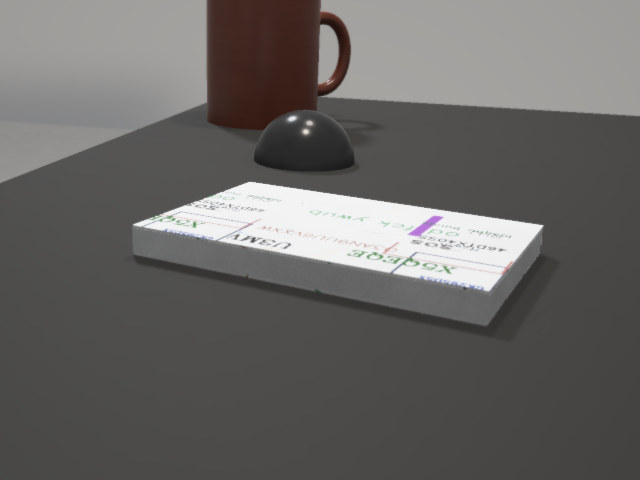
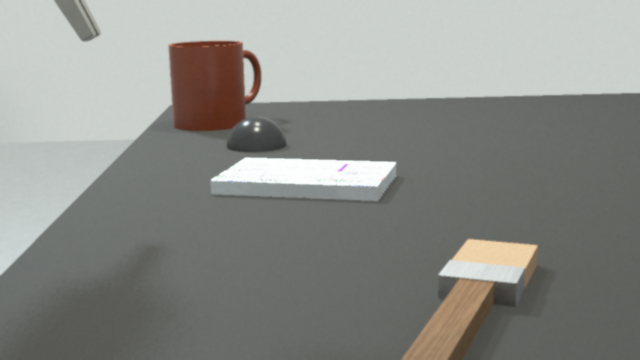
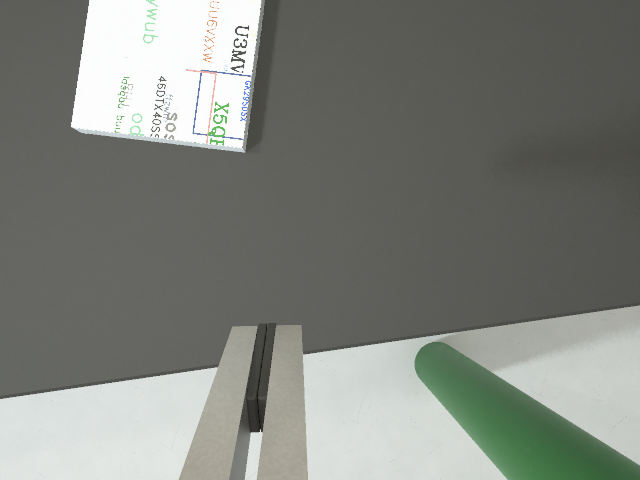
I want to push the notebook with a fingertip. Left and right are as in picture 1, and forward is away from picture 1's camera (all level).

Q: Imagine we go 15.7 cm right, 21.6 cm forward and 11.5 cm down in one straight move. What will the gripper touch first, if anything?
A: The dome
